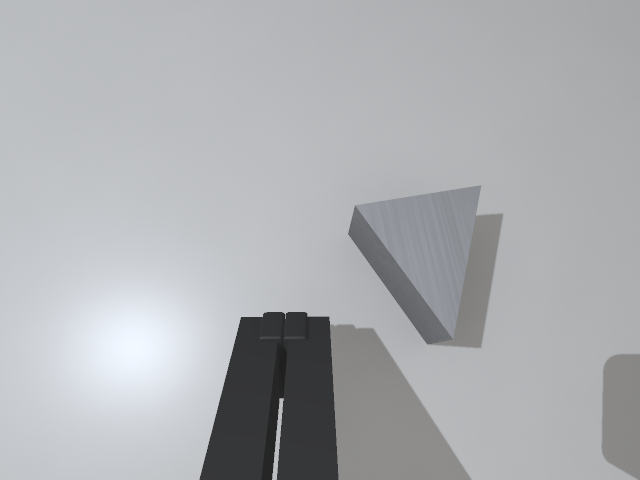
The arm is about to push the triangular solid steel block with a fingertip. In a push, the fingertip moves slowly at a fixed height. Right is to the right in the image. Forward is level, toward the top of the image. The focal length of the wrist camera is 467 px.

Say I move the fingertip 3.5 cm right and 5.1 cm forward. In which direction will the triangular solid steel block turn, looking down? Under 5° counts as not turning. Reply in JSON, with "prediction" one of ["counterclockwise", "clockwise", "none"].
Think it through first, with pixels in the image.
The push goes from [286, 341] to [384, 202].
In the image, it goes mostly up.
The center of mass is at [418, 253]. Projected to the push's height, it's at [424, 246].
The push's line passes left of the center of mass.
Pushing up, left of the center of mass, turns it clockwise.
Answer: {"prediction": "clockwise"}
